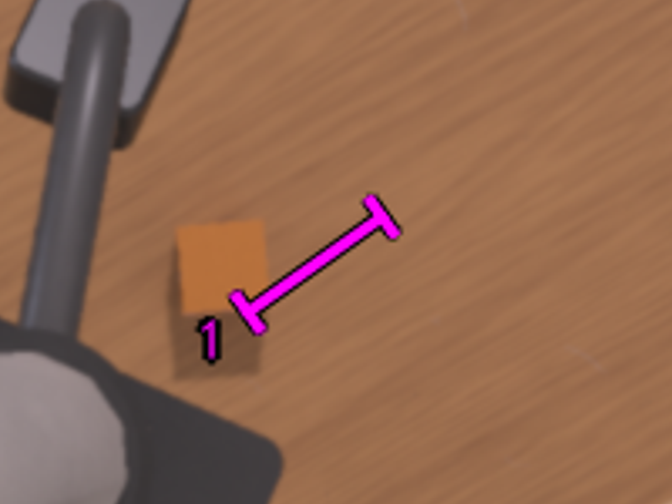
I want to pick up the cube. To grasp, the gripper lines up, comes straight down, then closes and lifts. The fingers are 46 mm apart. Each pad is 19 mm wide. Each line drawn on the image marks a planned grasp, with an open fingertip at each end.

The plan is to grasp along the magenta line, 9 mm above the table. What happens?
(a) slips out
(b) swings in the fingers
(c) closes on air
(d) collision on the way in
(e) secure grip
d
